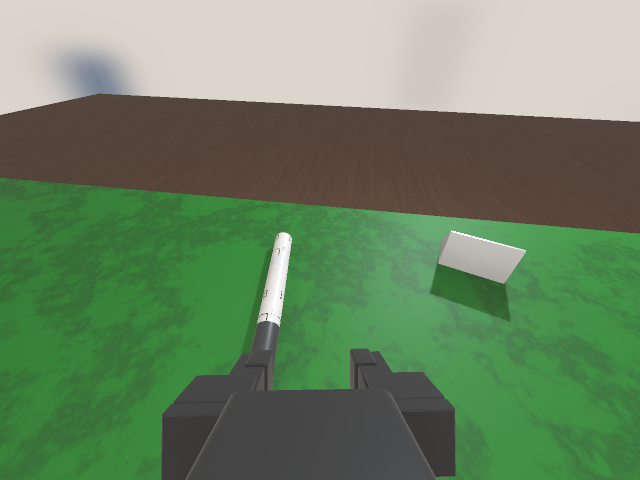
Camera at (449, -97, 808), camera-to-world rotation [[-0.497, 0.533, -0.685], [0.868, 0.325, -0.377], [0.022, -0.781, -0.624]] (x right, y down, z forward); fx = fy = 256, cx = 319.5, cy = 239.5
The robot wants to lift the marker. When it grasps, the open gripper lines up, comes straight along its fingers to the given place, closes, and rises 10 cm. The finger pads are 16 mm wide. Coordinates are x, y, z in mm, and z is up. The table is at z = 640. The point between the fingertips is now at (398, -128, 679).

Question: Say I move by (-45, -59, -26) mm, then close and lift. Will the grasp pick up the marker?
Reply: Yes.

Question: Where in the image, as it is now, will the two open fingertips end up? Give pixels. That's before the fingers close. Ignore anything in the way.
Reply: (250, 292) and (300, 292)

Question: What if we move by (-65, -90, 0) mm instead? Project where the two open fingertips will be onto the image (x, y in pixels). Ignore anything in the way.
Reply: (233, 239) and (281, 239)

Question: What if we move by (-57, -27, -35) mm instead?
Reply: (294, 307) and (343, 306)

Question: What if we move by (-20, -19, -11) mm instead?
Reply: (269, 332) and (332, 332)

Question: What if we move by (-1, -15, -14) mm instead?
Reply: (255, 365) and (324, 364)

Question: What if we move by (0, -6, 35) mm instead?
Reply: (253, 322) and (344, 321)
